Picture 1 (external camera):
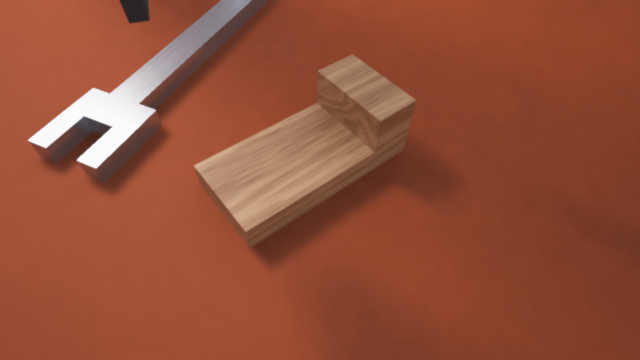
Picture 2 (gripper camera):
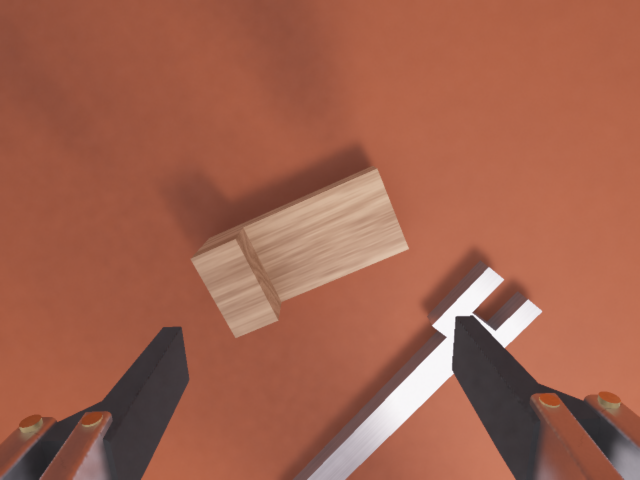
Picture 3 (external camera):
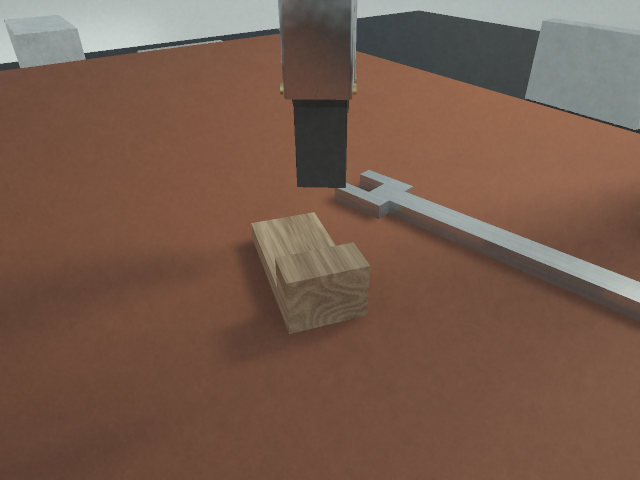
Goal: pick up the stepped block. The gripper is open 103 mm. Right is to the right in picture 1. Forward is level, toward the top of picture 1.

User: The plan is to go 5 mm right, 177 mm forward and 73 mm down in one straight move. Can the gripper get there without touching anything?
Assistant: Yes
